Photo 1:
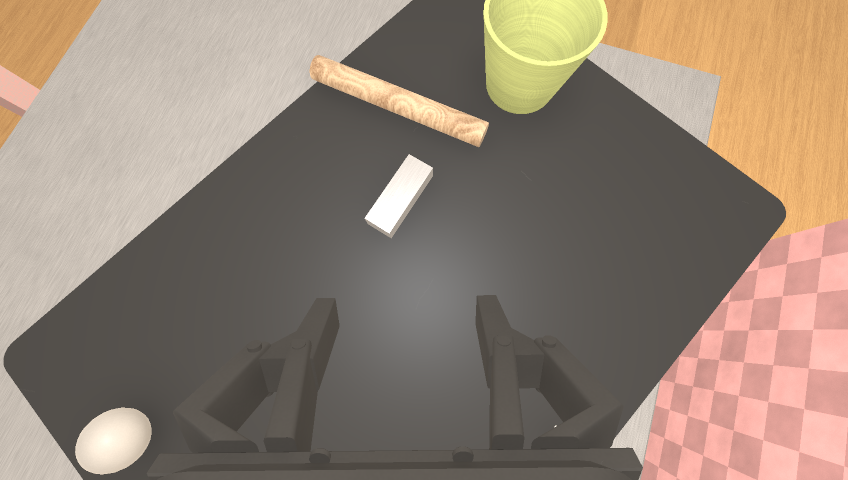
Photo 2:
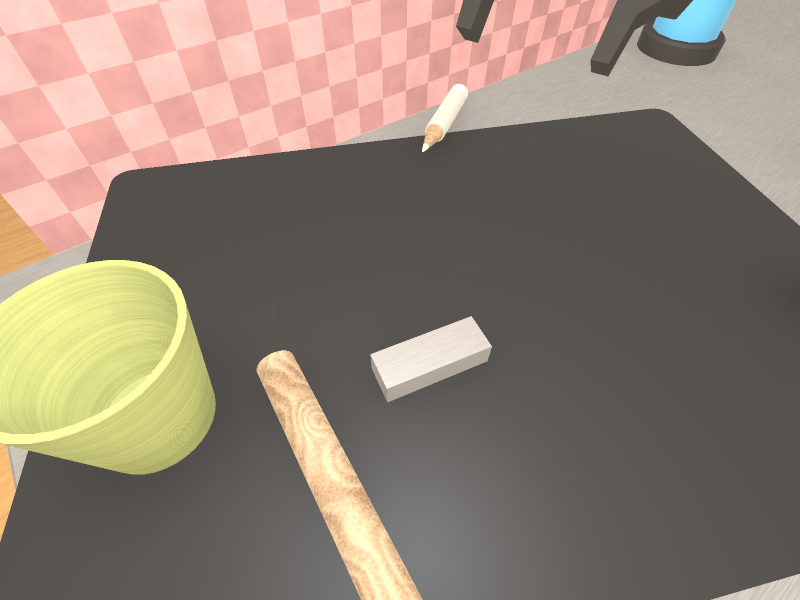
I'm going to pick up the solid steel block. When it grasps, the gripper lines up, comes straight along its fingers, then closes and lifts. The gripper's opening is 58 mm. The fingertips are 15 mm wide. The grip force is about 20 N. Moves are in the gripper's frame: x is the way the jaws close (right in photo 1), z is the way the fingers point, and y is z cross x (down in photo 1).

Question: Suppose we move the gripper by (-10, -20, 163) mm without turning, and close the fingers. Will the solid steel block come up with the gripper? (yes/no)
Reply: no

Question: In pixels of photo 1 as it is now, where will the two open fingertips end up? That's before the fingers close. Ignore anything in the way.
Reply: (364, 164) and (438, 163)

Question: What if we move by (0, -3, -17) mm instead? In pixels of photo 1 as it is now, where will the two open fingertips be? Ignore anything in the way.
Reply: (326, 334) and (481, 332)

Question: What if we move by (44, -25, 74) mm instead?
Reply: (437, 195) and (540, 192)

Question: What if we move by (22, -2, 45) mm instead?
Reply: (397, 256) and (508, 254)

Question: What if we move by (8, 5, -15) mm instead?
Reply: (352, 346) and (501, 344)

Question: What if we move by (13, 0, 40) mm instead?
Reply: (379, 264) and (492, 261)

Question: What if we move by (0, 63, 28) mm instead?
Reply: (362, 372) and (465, 371)

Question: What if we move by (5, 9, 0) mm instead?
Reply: (351, 328) and (486, 326)

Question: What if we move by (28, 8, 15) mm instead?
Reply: (407, 306) and (533, 304)
